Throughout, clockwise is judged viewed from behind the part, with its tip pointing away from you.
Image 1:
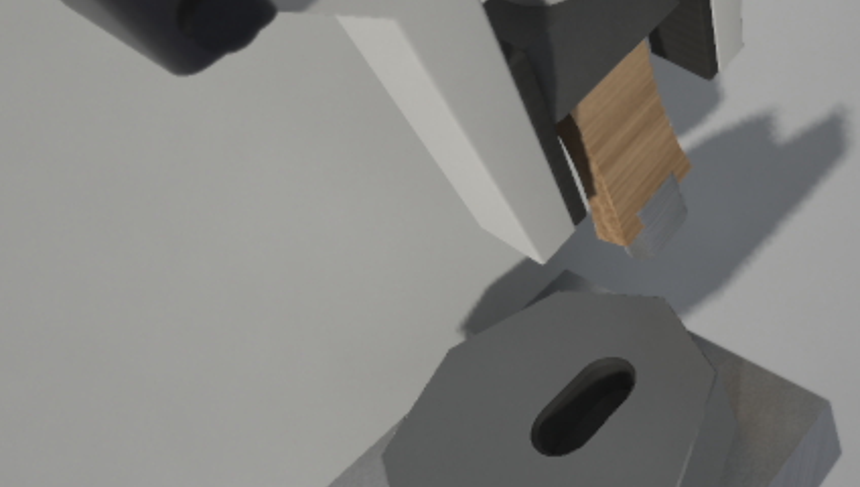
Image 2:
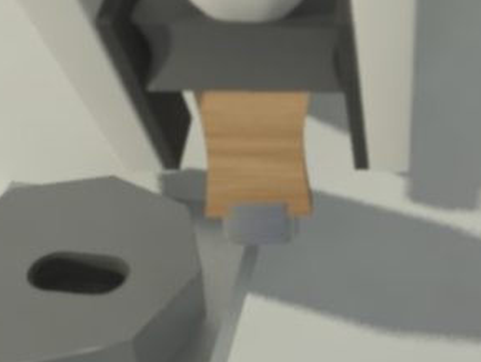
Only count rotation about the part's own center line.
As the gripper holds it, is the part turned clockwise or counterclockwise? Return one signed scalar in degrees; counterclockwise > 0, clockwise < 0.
7.4
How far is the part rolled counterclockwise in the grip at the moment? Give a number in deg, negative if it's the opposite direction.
7.4
